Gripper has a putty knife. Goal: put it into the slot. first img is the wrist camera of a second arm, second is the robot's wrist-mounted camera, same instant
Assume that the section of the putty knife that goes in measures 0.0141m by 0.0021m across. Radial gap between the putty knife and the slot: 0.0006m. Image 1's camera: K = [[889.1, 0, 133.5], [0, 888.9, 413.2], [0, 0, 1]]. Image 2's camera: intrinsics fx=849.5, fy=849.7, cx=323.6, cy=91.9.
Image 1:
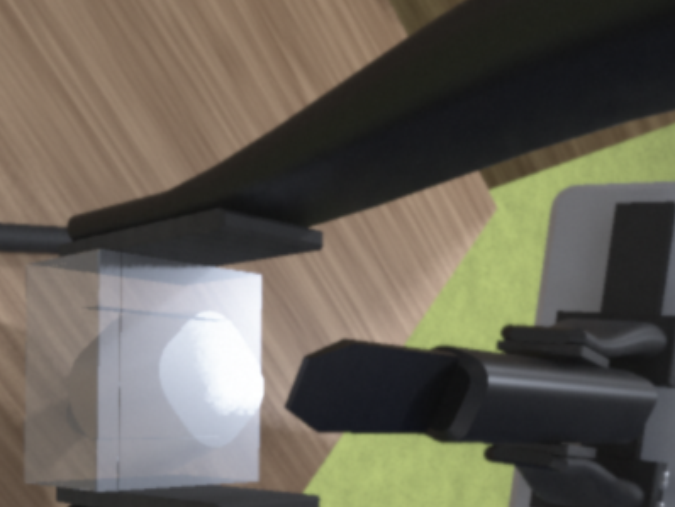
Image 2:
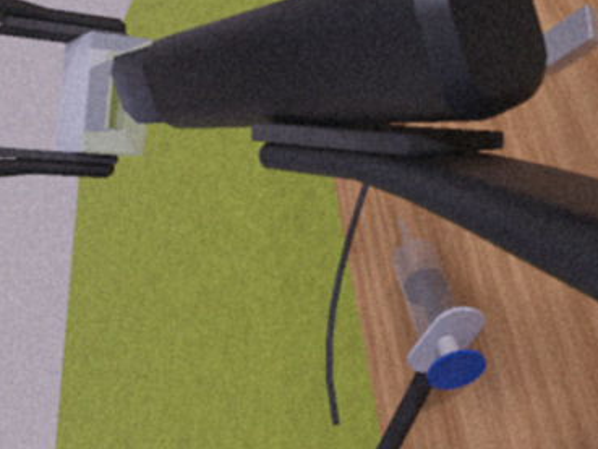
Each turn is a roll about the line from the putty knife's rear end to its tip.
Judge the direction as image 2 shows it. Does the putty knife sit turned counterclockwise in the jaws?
Yes
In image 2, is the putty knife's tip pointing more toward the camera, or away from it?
Away
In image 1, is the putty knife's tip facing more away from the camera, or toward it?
Toward
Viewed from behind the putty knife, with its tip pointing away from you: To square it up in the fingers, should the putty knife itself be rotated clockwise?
Yes
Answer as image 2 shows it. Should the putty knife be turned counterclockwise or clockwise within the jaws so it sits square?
Clockwise
